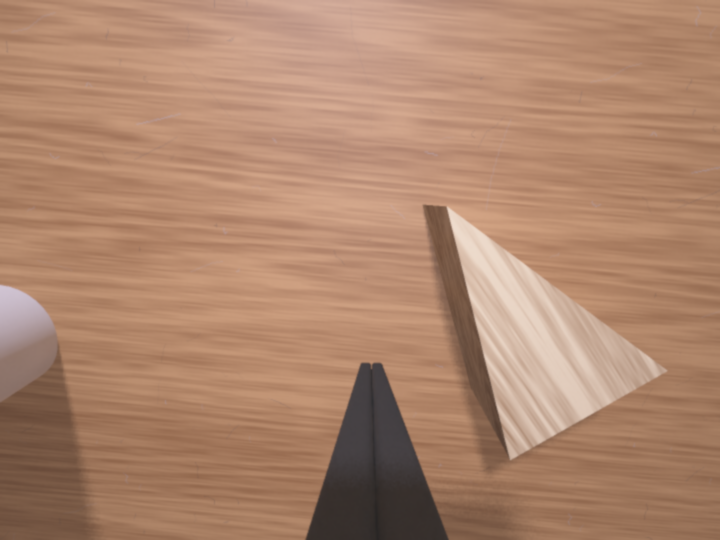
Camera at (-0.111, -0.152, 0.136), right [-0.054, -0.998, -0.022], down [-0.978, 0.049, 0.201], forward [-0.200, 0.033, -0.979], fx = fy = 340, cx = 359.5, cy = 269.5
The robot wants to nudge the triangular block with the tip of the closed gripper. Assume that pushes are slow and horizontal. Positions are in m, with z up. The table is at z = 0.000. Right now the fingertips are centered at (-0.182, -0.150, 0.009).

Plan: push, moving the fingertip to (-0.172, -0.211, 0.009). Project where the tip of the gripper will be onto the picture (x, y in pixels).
(524, 348)

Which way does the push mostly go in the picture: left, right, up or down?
right

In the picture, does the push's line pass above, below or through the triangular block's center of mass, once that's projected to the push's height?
Below it

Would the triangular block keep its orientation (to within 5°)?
No
